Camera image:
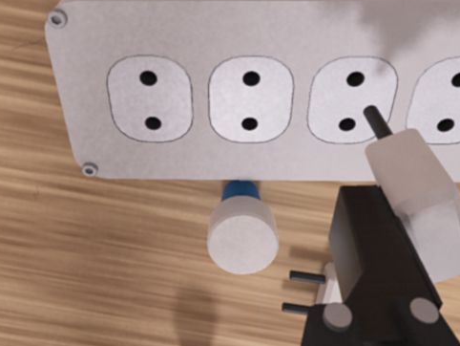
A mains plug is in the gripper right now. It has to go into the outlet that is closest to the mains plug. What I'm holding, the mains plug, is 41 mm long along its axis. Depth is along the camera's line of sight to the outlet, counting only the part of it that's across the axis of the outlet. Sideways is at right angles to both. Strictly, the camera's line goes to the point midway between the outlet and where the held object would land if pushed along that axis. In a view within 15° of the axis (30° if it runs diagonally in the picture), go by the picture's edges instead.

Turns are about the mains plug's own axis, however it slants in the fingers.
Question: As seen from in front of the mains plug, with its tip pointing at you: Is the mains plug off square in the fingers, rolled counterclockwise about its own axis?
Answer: no
